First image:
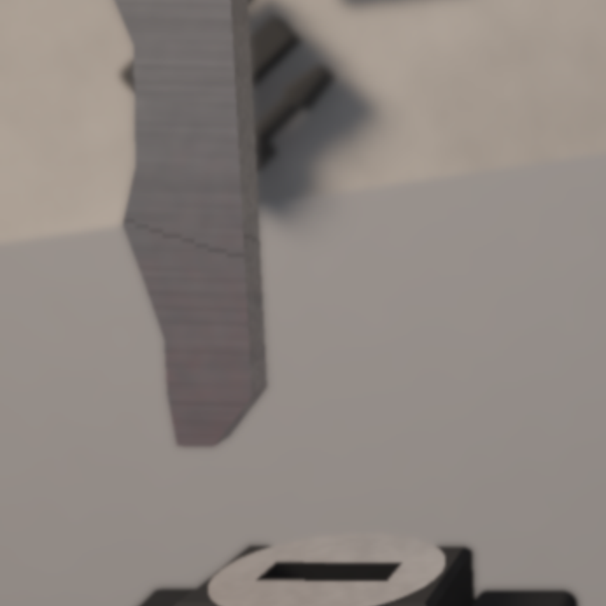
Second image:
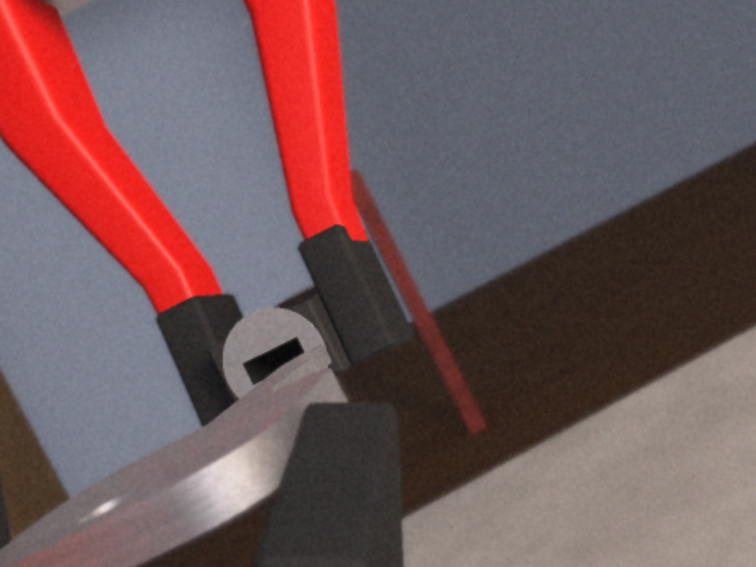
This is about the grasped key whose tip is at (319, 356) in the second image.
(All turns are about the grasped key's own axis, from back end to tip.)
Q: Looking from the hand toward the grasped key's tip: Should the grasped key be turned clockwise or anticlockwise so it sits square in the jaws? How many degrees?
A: clockwise, 27 degrees

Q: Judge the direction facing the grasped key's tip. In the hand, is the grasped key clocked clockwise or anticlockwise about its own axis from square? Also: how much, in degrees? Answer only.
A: clockwise, 27 degrees

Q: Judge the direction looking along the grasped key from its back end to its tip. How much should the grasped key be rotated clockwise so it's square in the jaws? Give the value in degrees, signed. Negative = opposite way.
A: +27
